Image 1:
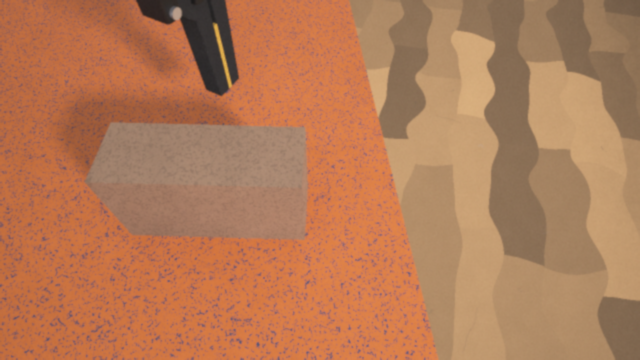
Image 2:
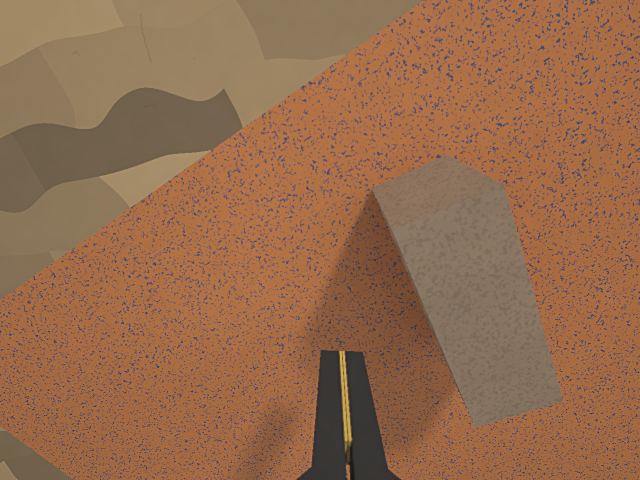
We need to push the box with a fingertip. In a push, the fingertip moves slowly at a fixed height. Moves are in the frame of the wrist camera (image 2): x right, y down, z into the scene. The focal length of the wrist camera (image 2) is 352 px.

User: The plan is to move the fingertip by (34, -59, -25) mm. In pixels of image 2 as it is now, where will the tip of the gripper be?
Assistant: (458, 194)

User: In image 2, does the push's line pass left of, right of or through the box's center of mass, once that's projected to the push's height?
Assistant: Left of it

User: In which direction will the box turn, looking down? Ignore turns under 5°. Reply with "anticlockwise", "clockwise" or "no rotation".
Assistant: clockwise
